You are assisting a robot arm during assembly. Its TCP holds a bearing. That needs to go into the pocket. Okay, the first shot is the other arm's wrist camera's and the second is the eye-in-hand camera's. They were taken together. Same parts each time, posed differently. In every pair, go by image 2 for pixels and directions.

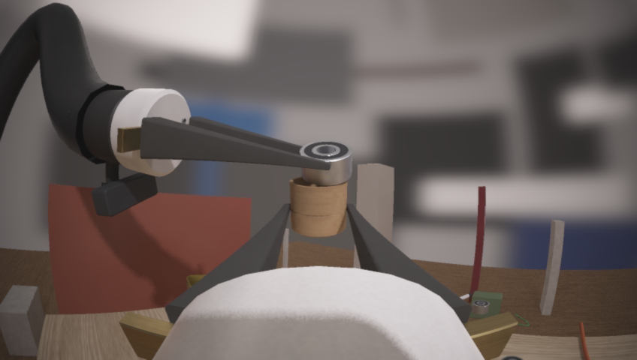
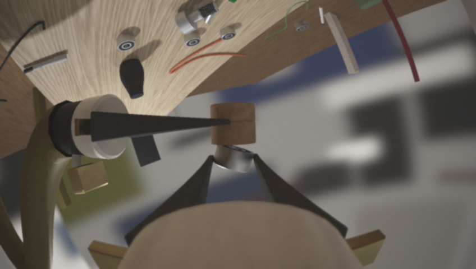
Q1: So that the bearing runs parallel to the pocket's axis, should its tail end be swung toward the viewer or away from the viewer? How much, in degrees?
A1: 0°
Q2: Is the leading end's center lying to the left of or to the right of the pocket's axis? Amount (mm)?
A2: Right, 2 mm
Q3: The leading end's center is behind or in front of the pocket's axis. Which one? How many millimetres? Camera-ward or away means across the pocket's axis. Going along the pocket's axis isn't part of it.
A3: Behind, 5 mm
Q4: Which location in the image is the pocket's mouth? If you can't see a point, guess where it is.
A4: [233, 142]
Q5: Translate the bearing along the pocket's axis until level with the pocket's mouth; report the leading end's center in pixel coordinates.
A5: [235, 142]
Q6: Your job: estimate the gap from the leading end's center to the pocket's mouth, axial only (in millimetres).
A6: 5 mm

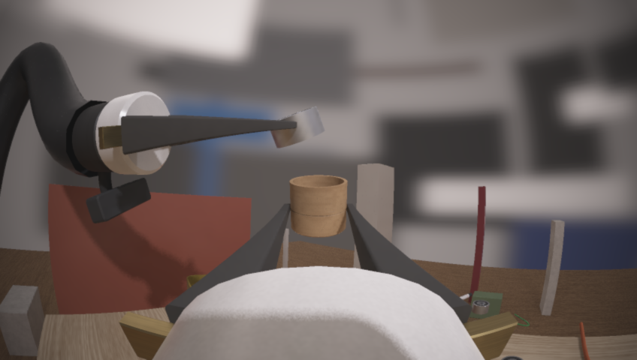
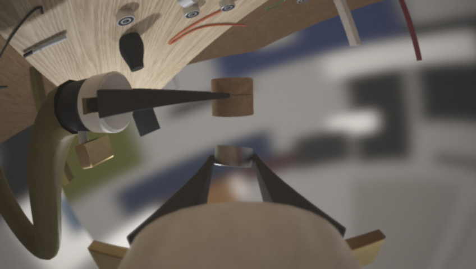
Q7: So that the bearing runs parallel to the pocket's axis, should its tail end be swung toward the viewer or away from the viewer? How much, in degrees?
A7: Away, 19°
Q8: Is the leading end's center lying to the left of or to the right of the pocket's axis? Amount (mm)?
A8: 0 mm
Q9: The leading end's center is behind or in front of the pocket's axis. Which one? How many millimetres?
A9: In front, 11 mm
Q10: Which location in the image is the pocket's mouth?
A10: [232, 114]
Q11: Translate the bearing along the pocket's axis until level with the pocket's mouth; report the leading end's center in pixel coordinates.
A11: [233, 115]
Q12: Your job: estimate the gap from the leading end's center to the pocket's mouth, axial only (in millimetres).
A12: 27 mm

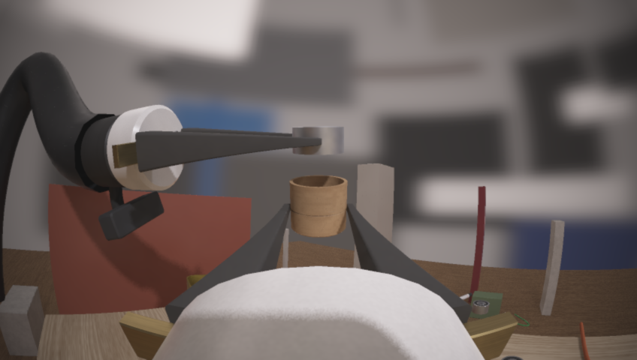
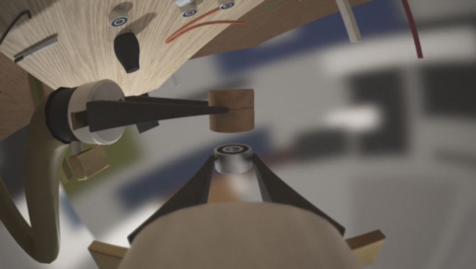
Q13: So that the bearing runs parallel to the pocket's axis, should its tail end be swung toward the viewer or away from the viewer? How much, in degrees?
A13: Away, 1°
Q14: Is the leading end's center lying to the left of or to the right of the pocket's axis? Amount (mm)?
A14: 0 mm
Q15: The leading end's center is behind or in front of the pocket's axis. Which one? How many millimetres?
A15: 0 mm
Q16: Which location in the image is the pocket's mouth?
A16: [232, 127]
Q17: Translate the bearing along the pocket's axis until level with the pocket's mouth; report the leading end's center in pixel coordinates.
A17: [232, 127]
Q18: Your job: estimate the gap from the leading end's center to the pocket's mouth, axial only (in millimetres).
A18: 18 mm
